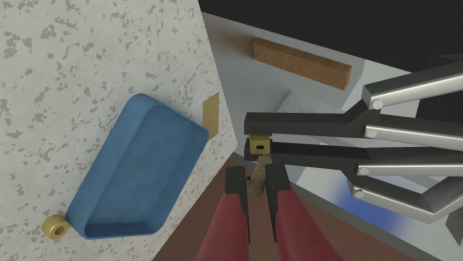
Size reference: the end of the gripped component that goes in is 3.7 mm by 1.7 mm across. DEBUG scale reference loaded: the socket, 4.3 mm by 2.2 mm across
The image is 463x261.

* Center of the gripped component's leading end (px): (267, 155)
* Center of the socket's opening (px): (260, 147)
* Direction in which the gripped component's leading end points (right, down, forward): [0.27, -0.42, 0.87]
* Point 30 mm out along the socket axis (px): (265, 180)
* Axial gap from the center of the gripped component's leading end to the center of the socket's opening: 8.8 mm
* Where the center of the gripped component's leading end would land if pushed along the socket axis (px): (265, 146)
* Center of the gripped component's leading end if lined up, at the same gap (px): (261, 155)
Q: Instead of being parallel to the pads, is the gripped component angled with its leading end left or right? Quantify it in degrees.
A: 16° right
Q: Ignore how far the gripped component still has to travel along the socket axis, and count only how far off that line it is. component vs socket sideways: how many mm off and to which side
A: 2.7 mm, right
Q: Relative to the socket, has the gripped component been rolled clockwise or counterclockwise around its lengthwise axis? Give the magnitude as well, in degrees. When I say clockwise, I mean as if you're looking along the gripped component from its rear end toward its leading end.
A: Can't tell exactly from this view: probably between 16° clockwise and 22° counterclockwise. I'd look again from closer, or from another side.
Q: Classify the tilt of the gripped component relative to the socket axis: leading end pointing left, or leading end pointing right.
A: Right
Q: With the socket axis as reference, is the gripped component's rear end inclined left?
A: Yes
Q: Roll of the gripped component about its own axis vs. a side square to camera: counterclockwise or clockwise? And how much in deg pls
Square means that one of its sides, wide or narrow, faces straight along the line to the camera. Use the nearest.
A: Hard to tell from this view: probably between 10° clockwise and 28° counterclockwise. A closer look or another angle would help.
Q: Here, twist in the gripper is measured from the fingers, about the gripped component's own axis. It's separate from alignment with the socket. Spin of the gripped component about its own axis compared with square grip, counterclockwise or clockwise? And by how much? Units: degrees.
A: Can't tell exactly from this view: somewhere between 18° clockwise and 19° counterclockwise. A closer look or another angle would help.
